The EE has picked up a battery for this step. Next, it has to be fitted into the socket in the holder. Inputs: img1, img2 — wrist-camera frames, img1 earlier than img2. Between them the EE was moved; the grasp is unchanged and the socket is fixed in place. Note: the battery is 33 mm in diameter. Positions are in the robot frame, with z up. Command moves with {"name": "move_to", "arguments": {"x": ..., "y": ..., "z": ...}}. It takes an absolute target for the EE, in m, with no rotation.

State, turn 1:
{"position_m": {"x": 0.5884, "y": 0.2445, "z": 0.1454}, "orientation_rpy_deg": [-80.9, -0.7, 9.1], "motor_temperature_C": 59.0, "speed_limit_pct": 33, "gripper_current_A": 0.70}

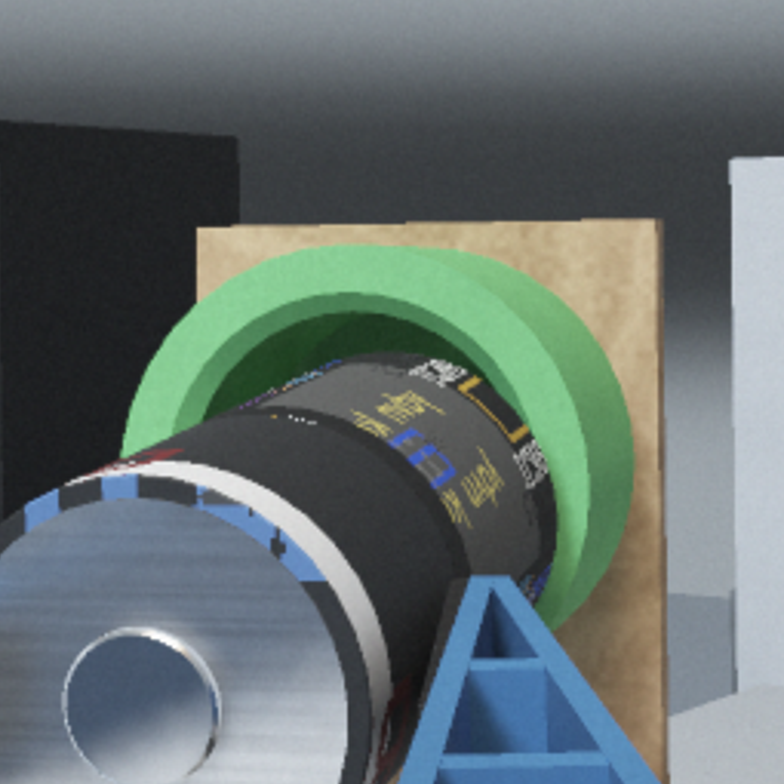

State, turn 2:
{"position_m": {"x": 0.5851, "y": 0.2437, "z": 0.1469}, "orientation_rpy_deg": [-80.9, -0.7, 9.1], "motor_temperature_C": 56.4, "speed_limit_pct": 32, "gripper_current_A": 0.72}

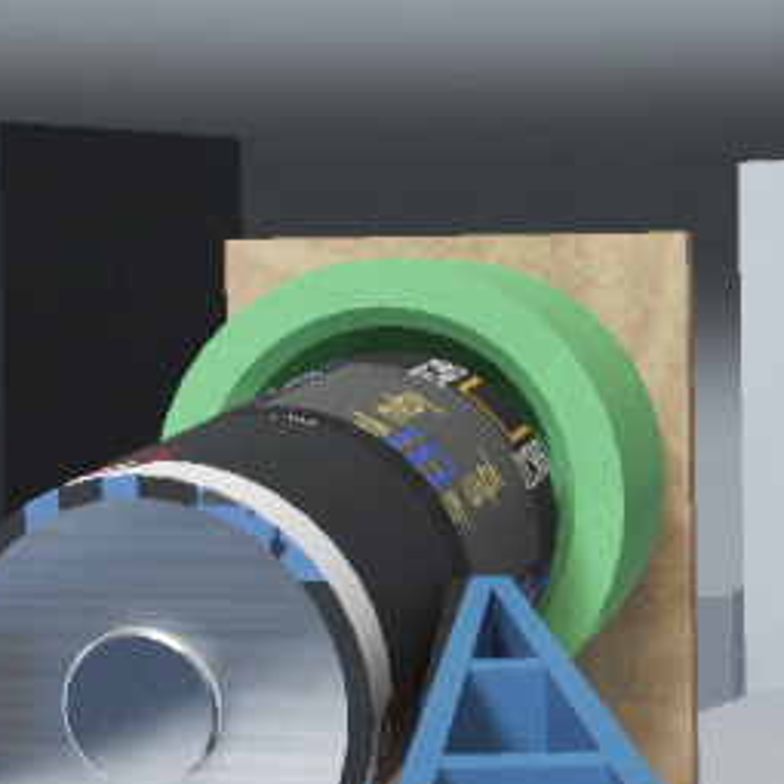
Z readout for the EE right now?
0.1469

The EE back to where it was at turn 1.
{"name": "move_to", "arguments": {"x": 0.5884, "y": 0.2445, "z": 0.1454}}

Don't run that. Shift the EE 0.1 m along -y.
{"name": "move_to", "arguments": {"x": 0.5851, "y": 0.1437, "z": 0.1469}}
